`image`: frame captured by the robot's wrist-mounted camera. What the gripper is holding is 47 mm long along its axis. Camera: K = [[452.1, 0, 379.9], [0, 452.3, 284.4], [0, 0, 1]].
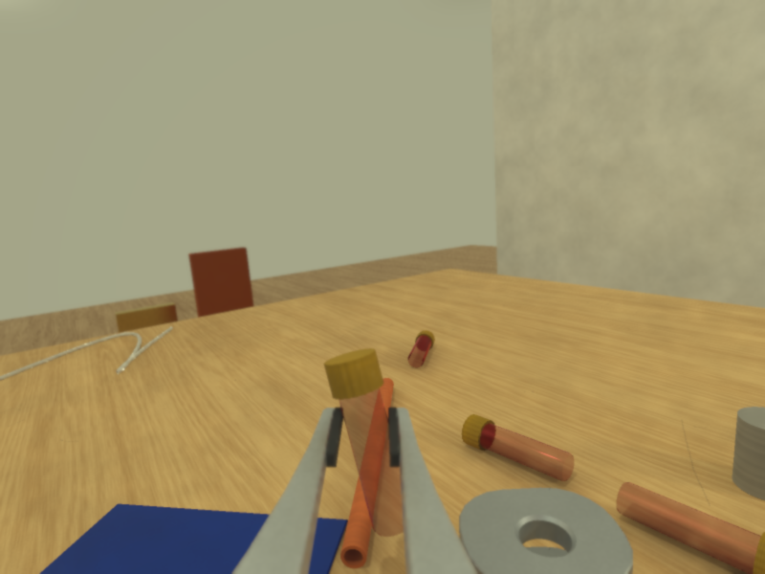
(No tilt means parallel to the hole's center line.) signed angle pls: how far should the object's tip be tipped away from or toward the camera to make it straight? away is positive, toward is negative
+7°

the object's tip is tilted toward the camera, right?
yes

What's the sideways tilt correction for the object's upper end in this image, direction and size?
Right, 12°

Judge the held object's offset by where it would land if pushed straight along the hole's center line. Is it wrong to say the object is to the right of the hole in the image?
Yes

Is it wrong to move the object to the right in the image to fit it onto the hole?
No

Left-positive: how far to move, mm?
-39 mm
